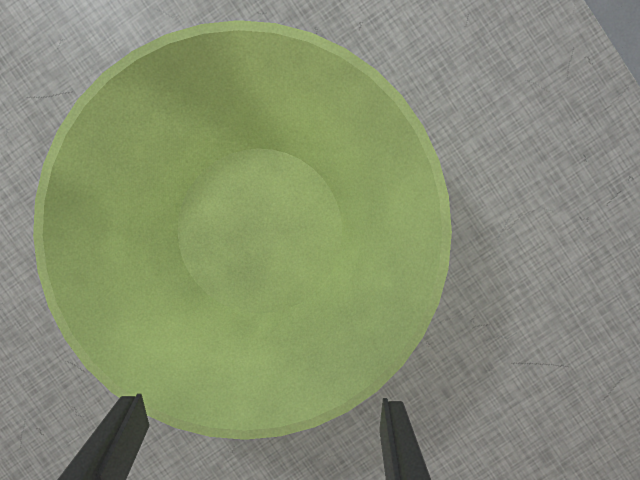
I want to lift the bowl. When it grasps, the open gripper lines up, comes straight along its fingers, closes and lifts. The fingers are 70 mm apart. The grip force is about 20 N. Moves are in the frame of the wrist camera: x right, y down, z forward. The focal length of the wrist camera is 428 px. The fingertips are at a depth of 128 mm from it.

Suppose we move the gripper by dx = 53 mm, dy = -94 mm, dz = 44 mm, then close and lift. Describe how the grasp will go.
It swings in the fingers, since they grip too far from its center of mass.

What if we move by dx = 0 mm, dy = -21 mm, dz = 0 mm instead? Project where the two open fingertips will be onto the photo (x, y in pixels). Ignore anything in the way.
[146, 340] and [380, 344]
